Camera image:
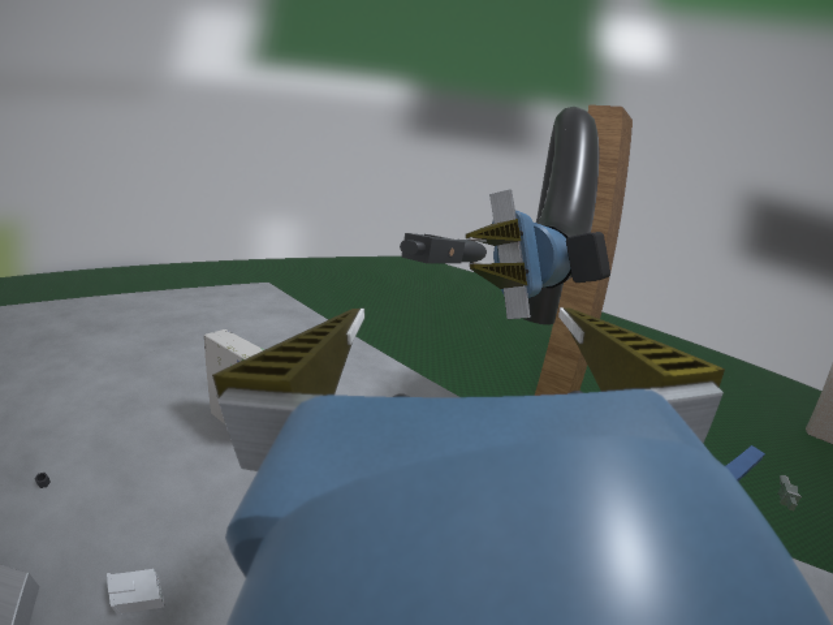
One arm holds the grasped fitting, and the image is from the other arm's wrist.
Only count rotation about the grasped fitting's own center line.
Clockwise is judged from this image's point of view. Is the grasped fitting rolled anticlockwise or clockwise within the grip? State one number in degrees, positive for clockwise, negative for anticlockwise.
20.5

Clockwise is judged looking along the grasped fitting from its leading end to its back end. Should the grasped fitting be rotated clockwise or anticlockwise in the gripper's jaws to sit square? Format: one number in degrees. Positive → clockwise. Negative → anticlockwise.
-20.5

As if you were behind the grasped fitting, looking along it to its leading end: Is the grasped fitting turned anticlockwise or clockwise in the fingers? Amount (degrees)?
20.5° anticlockwise

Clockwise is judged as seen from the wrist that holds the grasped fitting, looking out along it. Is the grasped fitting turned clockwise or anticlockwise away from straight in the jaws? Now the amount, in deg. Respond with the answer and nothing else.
20.5° anticlockwise
